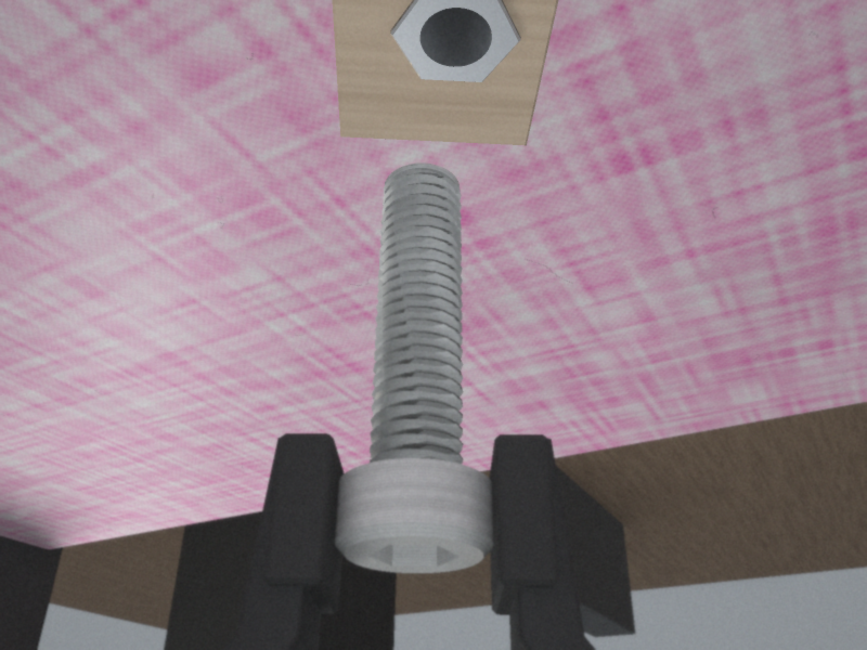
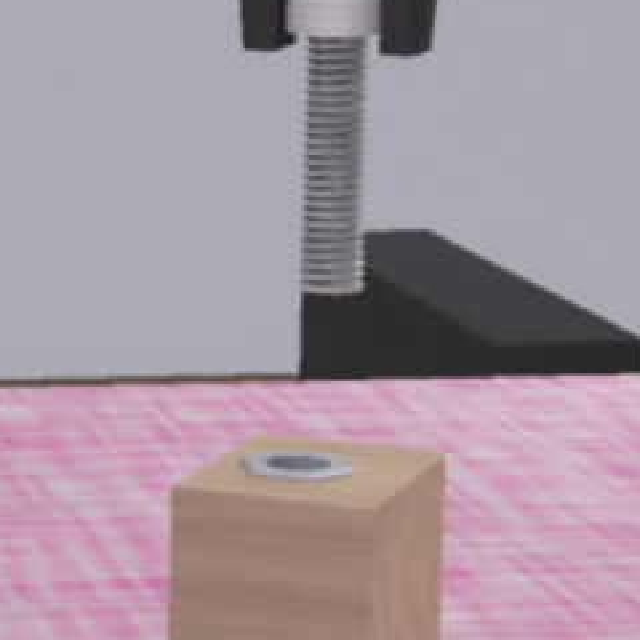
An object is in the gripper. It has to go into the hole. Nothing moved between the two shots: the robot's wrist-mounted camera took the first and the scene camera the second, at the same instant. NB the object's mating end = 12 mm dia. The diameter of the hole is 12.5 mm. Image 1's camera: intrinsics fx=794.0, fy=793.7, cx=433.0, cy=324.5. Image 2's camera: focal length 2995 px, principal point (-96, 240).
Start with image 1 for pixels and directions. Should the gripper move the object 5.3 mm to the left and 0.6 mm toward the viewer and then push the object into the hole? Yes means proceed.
No. That move goes the wrong way. Shift the object 5.3 mm to the right and 0.6 mm toward the viewer. Then slide it straight in.

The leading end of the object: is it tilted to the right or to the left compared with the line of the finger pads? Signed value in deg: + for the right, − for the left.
0
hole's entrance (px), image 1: (455, 38)
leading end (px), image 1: (422, 187)
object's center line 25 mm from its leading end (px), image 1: (419, 328)
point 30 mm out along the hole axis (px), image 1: (456, 169)
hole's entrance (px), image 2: (297, 462)
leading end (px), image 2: (331, 289)
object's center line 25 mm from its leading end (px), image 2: (334, 154)
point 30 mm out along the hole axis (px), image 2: (301, 304)
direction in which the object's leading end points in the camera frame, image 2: [0.00, 0.99, 0.15]
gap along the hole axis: 33.1 mm
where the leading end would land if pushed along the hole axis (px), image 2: (326, 464)
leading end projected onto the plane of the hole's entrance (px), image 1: (425, 41)

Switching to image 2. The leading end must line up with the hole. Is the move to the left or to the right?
left

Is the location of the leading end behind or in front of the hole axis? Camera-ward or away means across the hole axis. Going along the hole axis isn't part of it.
in front
